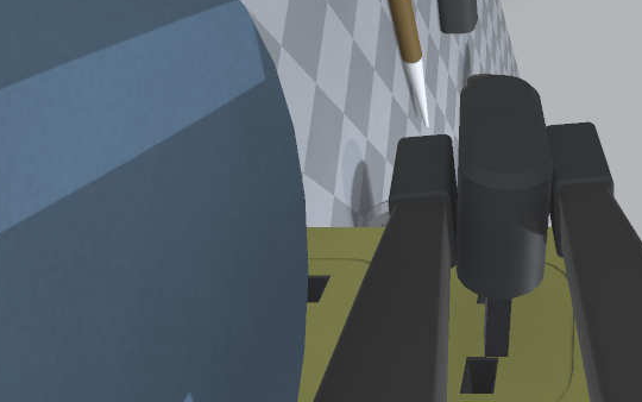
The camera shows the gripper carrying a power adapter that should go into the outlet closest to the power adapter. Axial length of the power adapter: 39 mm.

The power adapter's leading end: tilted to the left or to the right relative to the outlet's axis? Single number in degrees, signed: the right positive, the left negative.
-7

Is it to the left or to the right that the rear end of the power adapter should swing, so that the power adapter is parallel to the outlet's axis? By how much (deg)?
7° left

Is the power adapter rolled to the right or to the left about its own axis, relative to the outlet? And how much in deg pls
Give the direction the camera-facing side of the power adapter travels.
8° right

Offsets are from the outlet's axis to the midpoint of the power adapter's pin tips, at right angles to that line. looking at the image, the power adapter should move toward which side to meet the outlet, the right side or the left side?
the left side

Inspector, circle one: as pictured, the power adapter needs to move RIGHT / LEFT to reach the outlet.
Left
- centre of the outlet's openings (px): [487, 329]
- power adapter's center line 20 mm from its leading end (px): [498, 212]
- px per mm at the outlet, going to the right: 5.2
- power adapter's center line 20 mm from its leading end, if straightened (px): [485, 213]
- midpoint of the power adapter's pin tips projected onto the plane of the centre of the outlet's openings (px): [496, 328]
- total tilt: 7°
